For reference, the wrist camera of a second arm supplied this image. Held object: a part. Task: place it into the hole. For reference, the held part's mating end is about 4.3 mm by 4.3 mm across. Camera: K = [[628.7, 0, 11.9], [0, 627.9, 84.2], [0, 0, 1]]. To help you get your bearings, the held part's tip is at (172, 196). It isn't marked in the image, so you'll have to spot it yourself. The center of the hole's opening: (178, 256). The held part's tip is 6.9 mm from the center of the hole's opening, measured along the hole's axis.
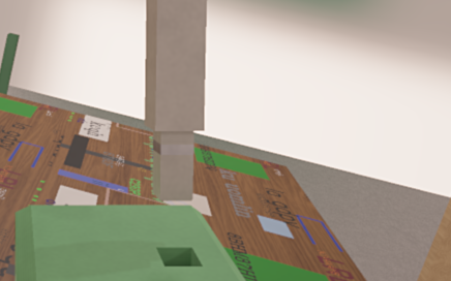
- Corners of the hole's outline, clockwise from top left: (155, 247), (192, 247), (202, 266), (164, 266)
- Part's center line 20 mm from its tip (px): (174, 49)
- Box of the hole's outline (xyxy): [155, 247, 202, 266]
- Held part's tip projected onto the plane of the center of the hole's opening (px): (168, 243)
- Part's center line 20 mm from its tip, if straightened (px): (181, 52)
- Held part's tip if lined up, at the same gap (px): (182, 208)
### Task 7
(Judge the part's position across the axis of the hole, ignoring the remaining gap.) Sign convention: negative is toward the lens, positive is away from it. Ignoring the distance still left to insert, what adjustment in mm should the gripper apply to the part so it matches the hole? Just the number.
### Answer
-3
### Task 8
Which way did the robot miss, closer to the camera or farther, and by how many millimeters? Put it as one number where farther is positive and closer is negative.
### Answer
+3 mm
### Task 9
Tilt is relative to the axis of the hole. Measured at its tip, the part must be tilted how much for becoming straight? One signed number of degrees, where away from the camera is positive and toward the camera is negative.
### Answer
+10°
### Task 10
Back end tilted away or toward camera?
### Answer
away
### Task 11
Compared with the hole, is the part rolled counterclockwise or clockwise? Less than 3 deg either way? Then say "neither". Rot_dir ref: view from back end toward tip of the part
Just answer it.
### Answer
neither
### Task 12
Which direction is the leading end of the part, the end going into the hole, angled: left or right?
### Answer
right
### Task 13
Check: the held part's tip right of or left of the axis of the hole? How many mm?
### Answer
Left, 1 mm
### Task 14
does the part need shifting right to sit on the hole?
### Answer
yes
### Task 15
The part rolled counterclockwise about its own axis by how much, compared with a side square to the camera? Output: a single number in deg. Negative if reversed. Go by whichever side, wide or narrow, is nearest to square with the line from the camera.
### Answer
15
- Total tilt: 11 deg
